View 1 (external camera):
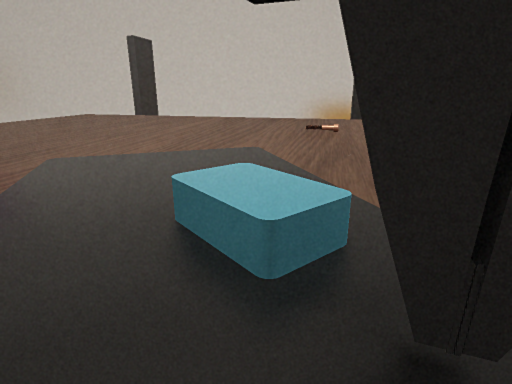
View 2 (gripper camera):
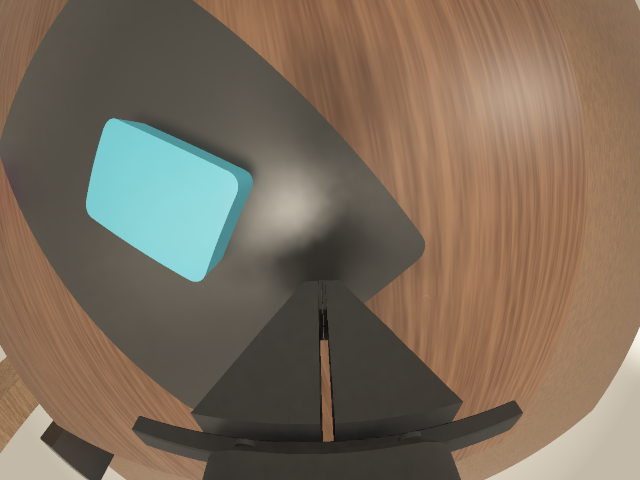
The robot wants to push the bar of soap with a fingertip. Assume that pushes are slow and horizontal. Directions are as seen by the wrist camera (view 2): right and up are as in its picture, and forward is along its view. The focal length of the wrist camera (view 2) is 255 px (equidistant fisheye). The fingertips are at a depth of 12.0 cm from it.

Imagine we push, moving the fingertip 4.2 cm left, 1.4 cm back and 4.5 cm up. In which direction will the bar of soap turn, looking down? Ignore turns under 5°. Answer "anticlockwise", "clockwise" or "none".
anticlockwise
